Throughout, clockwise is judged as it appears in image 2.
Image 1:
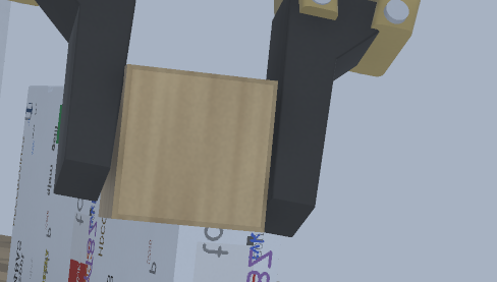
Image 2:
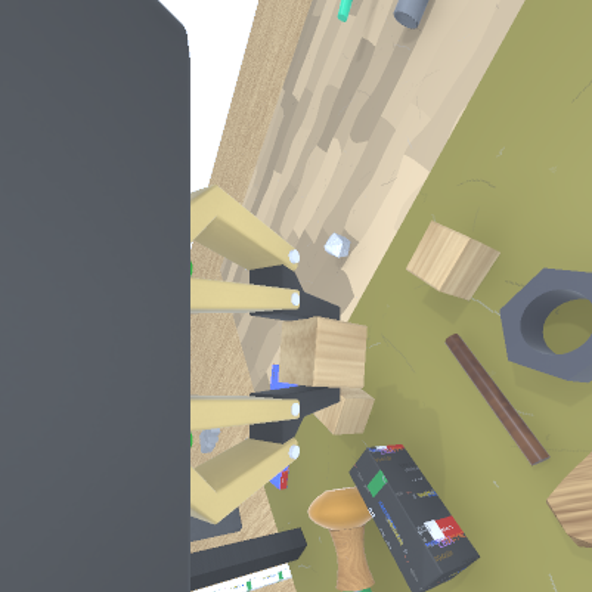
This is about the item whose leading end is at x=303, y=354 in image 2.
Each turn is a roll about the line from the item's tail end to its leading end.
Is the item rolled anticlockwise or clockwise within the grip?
clockwise
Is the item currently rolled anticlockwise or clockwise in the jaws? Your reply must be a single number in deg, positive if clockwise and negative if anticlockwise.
5
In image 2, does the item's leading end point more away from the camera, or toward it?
away
